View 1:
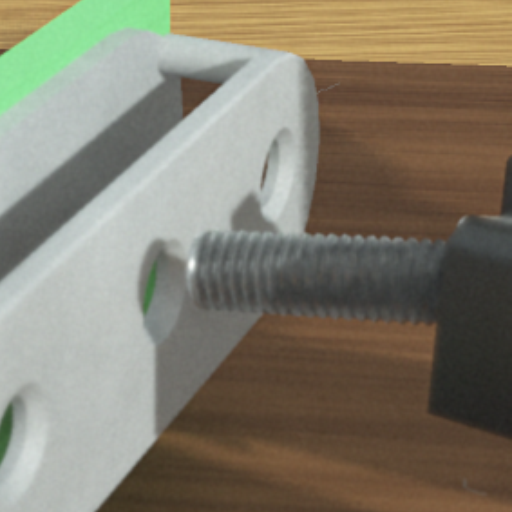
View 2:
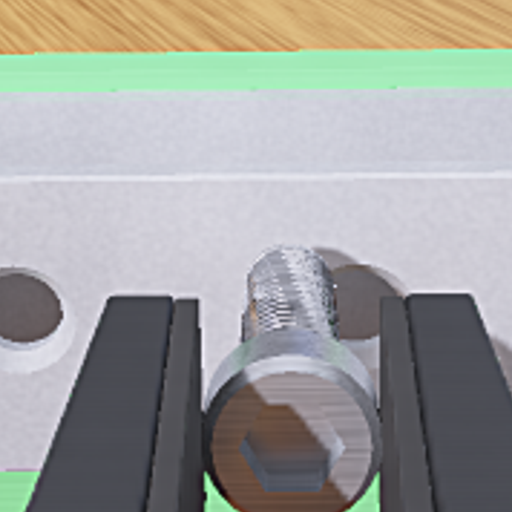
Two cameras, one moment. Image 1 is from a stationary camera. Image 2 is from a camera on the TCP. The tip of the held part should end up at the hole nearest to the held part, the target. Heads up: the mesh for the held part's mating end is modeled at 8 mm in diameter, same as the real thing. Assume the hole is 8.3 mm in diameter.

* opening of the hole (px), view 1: (165, 292)
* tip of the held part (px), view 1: (202, 268)
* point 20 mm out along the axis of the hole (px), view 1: (352, 334)
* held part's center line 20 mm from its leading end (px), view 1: (402, 280)
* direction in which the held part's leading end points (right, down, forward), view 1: [-0.85, -0.01, 0.53]
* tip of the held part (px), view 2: (289, 285)
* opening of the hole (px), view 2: (357, 317)
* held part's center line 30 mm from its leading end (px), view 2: (291, 438)
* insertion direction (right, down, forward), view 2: [0.02, -0.28, 0.96]
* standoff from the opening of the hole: 6.7 mm
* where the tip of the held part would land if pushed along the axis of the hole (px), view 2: (289, 249)
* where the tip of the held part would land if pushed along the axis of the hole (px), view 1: (139, 255)
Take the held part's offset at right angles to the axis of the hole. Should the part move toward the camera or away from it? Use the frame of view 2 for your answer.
away
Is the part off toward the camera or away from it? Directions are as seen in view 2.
toward
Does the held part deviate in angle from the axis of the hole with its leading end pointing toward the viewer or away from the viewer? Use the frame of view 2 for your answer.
away
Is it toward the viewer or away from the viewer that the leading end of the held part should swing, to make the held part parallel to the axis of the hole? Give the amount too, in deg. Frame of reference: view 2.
toward, 9°
